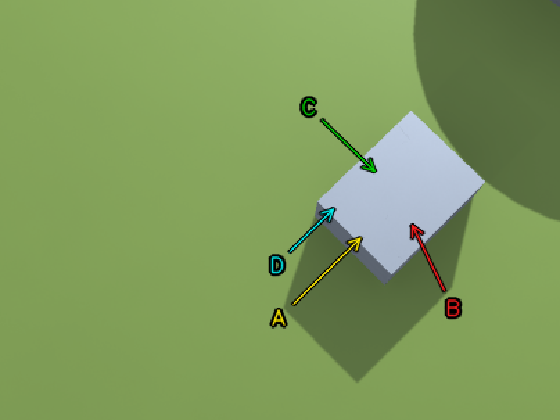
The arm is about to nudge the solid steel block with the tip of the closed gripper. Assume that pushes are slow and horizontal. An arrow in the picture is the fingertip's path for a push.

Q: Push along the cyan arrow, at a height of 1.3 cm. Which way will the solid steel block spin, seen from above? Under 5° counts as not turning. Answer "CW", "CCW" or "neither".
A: CW
